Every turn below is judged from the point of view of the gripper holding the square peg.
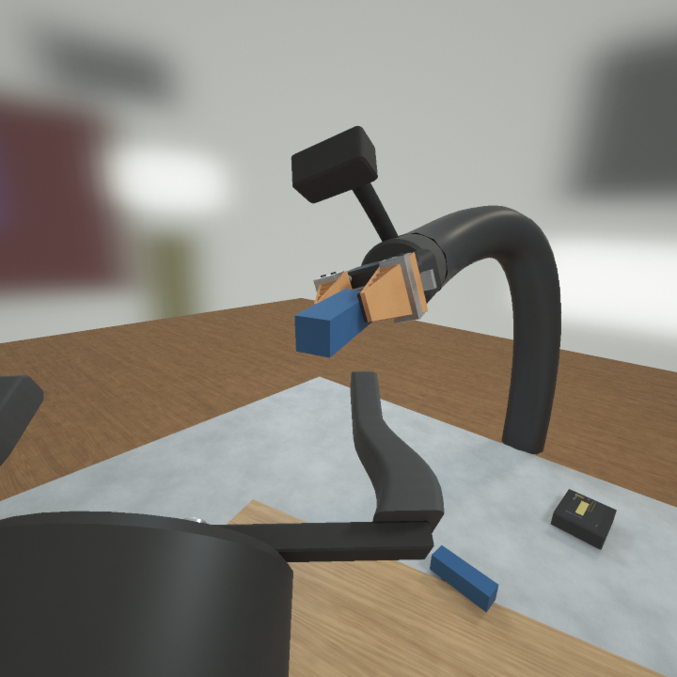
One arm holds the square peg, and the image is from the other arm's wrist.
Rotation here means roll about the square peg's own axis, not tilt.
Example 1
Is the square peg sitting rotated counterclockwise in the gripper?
Yes
